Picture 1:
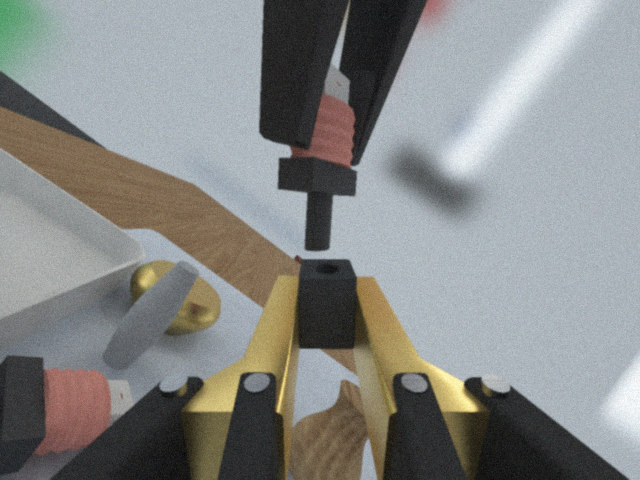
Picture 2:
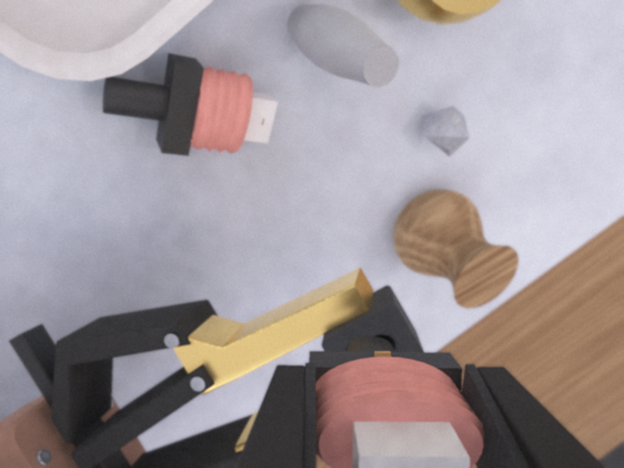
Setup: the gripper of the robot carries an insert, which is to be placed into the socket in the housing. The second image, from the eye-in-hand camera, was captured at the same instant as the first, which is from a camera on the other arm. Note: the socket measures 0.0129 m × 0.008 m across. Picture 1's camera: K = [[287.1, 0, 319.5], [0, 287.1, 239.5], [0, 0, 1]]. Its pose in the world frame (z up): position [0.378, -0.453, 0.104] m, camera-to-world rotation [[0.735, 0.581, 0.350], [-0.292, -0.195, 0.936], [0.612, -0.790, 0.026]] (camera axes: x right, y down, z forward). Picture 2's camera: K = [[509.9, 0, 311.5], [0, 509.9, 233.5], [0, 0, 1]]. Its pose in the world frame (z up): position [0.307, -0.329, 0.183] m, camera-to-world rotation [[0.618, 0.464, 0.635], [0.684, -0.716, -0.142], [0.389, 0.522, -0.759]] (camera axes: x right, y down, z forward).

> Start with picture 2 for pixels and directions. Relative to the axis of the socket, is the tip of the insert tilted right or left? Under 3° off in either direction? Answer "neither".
left

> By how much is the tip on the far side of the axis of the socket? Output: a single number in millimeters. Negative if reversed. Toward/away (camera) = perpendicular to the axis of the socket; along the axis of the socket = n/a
-3.2

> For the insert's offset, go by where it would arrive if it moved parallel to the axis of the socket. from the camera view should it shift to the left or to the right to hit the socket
to the right

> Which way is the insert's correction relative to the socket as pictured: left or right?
Right

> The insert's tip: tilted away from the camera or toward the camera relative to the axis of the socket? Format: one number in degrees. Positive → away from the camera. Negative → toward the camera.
-1

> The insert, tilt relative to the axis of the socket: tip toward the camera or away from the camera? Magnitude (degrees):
toward, 1°

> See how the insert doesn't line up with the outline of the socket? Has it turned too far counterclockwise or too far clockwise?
clockwise
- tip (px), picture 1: (317, 249)
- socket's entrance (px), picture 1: (326, 267)
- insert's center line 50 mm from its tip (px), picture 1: (326, 98)
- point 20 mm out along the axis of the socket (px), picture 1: (327, 211)
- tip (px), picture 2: (368, 349)
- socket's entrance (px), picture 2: (373, 352)
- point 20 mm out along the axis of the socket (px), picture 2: (376, 381)
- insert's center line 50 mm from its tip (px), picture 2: (404, 453)
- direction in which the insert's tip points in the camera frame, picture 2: [0.00, -0.12, 0.99]
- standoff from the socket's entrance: 6.7 mm
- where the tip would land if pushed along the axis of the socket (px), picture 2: (368, 340)
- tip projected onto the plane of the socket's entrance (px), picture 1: (317, 267)

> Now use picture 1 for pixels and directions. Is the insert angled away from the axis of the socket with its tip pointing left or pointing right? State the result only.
left

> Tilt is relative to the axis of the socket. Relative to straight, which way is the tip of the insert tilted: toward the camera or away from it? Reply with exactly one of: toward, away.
toward
